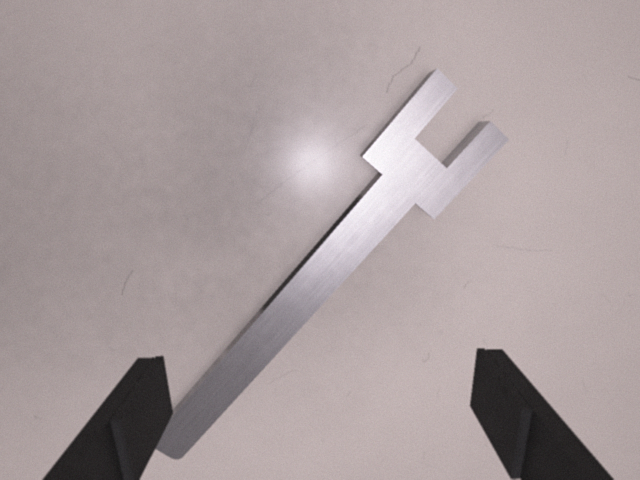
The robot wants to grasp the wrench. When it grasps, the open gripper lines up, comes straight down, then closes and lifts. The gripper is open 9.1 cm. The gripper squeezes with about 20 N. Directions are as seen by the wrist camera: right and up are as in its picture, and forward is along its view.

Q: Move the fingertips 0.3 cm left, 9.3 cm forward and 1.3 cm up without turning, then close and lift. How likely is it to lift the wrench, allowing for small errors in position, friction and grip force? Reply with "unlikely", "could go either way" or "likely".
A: could go either way

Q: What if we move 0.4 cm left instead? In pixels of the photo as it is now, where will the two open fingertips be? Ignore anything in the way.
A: [154, 384] and [457, 377]
